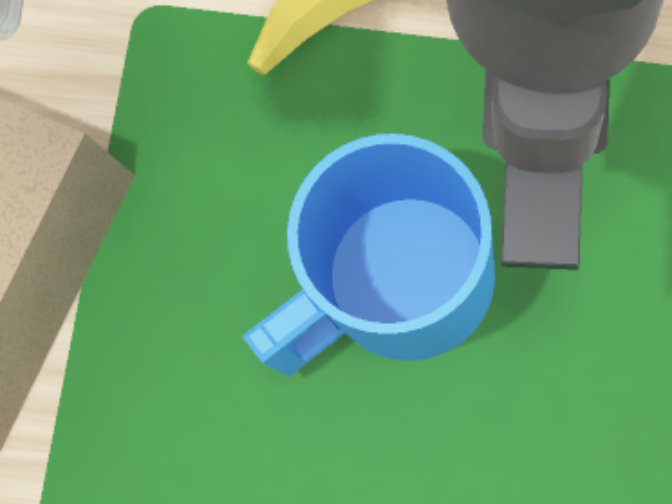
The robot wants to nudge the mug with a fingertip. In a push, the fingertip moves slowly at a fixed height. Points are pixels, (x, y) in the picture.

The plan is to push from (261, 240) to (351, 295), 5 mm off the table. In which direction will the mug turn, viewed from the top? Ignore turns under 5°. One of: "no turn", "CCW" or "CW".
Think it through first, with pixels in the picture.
In the picture, it goes mostly right.
The center of mass is at (389, 269). Projected to the push's height, it's at (396, 283).
The push's line passes below the center of mass.
Pushing right, below the center of mass, turns it counterclockwise.
Answer: CCW
